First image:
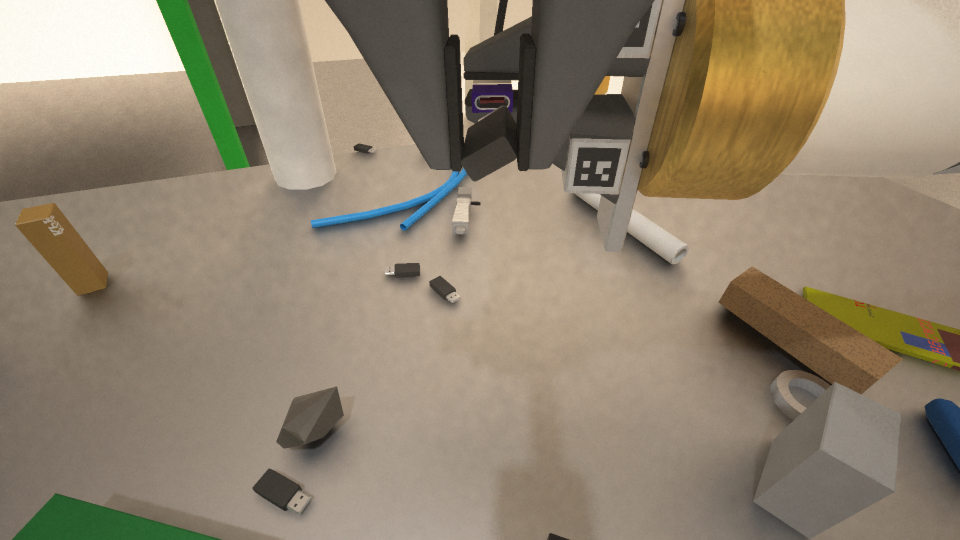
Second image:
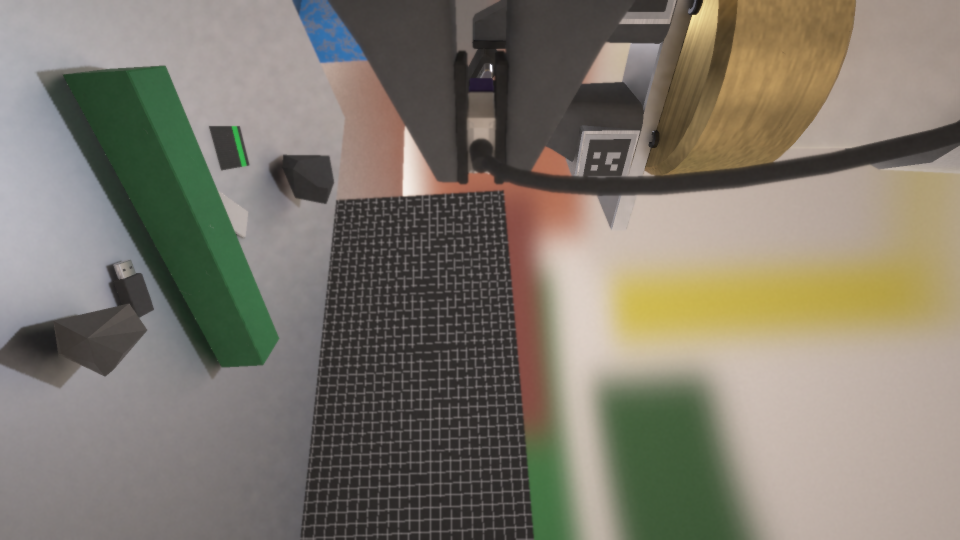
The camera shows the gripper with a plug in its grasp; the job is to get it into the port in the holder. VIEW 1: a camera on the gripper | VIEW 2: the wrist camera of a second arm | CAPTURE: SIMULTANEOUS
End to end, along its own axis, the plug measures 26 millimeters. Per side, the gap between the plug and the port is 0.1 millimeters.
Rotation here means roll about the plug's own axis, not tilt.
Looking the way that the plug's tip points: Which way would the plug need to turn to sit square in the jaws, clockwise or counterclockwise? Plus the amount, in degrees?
31° clockwise

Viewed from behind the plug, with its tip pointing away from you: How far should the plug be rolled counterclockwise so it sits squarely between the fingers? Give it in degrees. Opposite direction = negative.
-31

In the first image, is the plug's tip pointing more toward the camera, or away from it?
Away
